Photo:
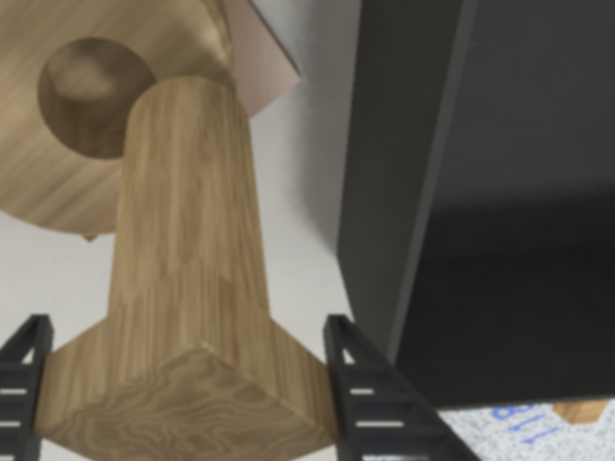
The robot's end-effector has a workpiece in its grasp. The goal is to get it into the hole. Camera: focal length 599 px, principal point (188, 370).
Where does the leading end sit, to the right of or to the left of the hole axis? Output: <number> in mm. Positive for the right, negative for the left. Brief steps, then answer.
Leading end at (188, 137), hole at (100, 103)
Gap along the axis ≈ 8.4 mm
Pushed straight in, it lands at (188, 120)
Its miss has a component of 89.0 px to the right
Scale that way ≈ 4.04 px/mm
Offset = 89.0 / 4.04 = 22.0 mm
So: 22.0
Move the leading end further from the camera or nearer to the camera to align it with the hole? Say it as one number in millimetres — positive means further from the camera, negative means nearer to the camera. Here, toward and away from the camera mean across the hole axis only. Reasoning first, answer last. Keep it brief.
Leading end at (188, 137), hole at (100, 103)
Gap along the axis ≈ 8.4 mm
Pushed straight in, it lands at (188, 120)
Its miss has a component of 6.5 px further from the camera
Scale that way ≈ 3.91 px/mm
Offset = 6.5 / 3.91 = 1.7 mm
So: -1.7
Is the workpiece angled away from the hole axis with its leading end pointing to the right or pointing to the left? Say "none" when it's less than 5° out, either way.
none
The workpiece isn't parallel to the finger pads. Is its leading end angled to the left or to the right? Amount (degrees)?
0°
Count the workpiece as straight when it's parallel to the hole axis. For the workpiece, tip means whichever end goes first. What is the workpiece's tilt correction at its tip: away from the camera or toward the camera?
The tip needs 4° away from the camera.
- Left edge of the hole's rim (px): (37, 96)
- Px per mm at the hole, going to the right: 4.1
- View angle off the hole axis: 26°
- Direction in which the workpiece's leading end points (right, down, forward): [0.00, -0.80, 0.60]
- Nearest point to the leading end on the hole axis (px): (97, 120)
